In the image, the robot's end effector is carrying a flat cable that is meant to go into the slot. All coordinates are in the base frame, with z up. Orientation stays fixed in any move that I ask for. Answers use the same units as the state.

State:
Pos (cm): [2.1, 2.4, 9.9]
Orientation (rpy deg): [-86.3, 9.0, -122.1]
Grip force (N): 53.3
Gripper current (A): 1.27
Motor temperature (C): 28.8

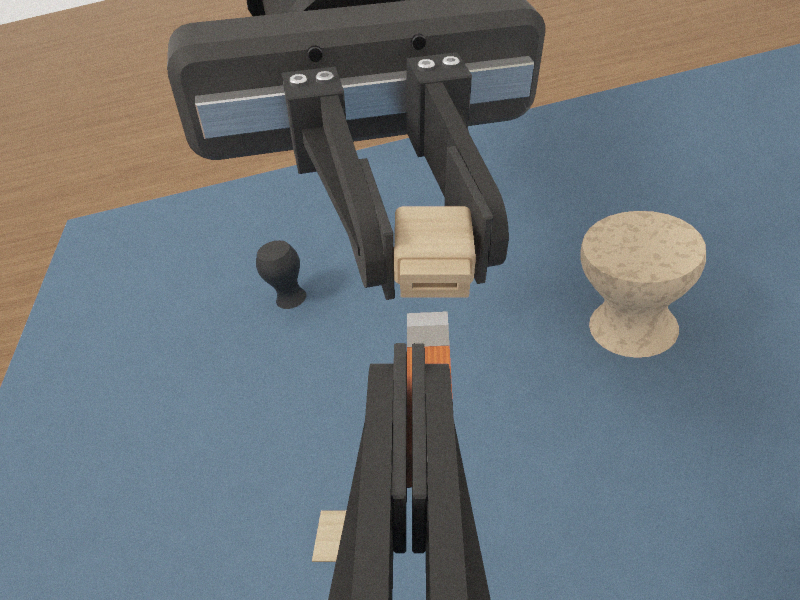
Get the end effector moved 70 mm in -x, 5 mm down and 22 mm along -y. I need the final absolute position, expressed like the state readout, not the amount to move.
[-4.9, 0.2, 9.4]
